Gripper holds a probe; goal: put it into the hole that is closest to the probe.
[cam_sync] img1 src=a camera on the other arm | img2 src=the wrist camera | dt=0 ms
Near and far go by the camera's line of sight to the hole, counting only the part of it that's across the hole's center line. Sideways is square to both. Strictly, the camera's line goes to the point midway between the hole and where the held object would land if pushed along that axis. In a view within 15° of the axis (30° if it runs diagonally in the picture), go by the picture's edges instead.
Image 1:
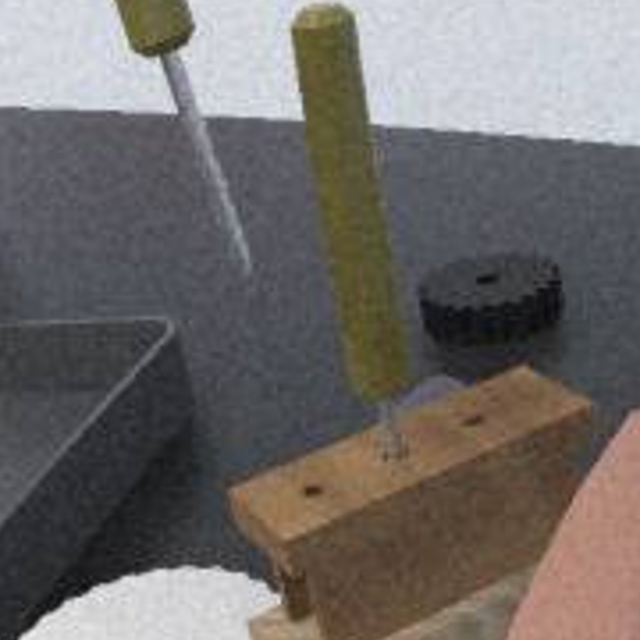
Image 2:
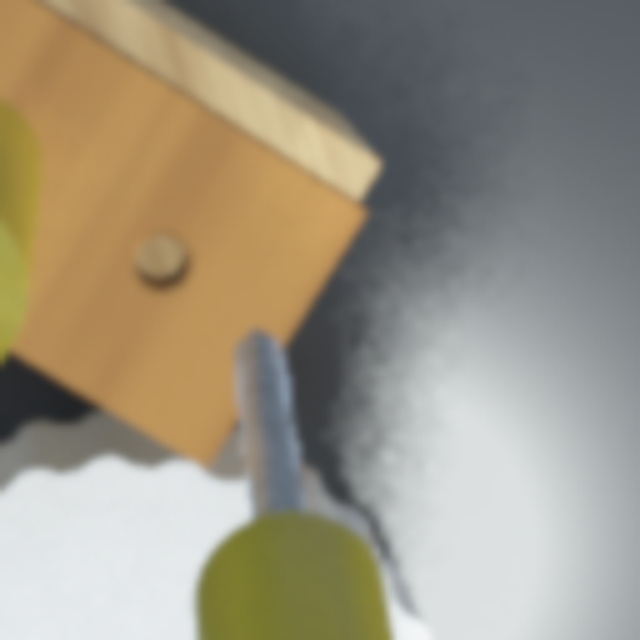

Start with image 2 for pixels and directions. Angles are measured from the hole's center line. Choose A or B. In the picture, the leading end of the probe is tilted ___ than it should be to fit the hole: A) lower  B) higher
B

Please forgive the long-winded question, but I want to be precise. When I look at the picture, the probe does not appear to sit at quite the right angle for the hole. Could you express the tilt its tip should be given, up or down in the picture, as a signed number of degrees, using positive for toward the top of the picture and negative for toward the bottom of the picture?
-11°

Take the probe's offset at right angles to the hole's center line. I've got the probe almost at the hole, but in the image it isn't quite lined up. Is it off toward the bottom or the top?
top

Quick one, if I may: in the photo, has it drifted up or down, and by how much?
Up, 0.7 mm

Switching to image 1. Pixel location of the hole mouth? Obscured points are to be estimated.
(314, 489)

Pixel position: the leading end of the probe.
(253, 291)

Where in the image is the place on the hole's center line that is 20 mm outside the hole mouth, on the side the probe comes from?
(288, 372)

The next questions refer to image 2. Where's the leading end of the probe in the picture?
(255, 330)

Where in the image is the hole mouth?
(161, 263)

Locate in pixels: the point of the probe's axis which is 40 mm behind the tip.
(291, 620)

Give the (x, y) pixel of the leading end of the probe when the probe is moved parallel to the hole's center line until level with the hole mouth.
(229, 253)

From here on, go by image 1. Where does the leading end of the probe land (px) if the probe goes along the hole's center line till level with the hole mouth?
(301, 505)
